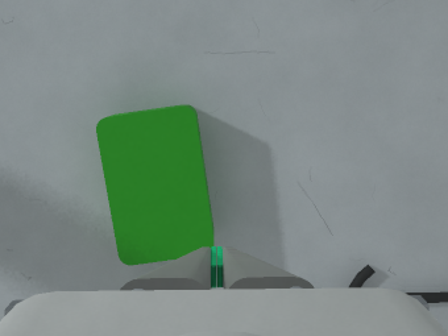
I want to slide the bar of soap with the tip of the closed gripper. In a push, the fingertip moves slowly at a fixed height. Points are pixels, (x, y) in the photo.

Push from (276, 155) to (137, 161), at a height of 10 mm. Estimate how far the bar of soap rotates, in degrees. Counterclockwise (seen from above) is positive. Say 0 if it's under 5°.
36

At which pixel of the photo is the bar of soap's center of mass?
(158, 183)

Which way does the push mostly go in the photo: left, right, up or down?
left
